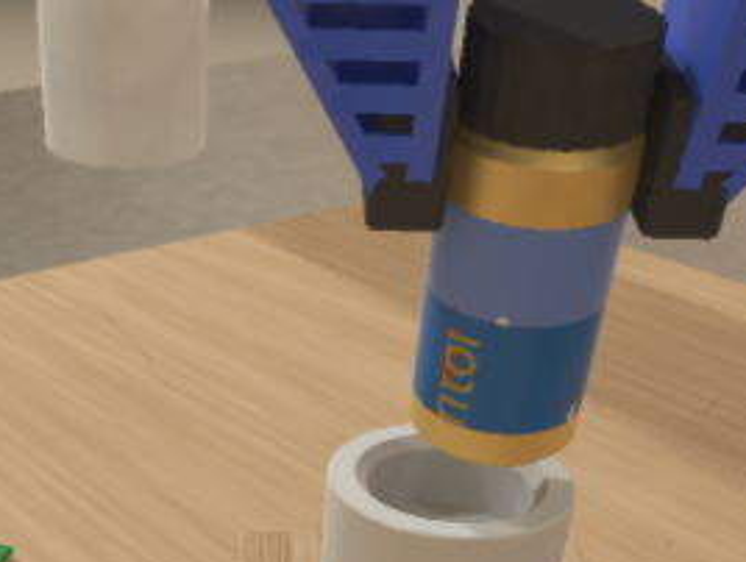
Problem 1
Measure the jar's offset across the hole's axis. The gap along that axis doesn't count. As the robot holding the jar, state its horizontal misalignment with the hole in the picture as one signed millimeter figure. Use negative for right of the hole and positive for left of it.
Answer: -4.9 mm

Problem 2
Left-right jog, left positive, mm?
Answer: 4.9 mm

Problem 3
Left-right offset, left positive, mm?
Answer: -4.9 mm

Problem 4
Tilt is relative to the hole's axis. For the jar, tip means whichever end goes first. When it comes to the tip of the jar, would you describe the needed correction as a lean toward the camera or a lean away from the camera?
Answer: Toward
